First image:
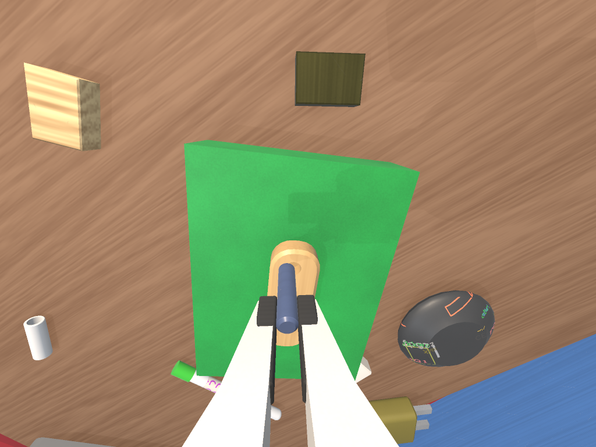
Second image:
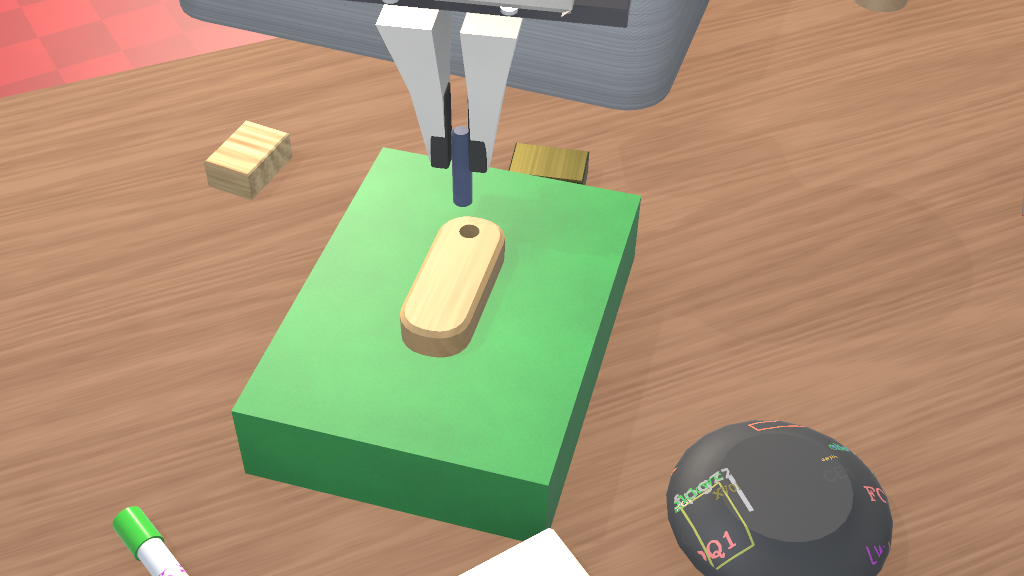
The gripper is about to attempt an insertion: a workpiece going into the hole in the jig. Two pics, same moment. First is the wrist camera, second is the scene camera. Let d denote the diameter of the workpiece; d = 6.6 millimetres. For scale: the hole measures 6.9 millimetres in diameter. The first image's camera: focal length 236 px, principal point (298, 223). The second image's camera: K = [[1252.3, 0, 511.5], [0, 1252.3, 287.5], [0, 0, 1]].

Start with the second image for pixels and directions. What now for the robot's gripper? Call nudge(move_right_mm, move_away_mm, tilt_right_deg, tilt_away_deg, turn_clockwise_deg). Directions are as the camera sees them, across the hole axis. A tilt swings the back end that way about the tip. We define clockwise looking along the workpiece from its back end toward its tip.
nudge(2.0, -5.6, 0, 0, 0)
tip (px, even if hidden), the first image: (286, 268)
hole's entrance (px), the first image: (293, 268)
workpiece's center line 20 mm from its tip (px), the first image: (287, 302)
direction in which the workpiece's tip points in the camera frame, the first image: [-0.05, -0.38, 0.92]
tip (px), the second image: (462, 202)
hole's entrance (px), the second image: (469, 231)
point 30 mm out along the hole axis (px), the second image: (468, 161)
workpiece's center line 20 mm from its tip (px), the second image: (461, 155)
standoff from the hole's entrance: 8 mm
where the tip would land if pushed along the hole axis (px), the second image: (463, 220)
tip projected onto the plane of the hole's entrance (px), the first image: (286, 258)
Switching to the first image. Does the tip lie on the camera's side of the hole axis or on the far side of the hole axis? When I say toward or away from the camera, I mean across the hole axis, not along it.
camera's side
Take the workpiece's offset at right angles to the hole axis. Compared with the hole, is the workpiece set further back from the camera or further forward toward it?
Further forward
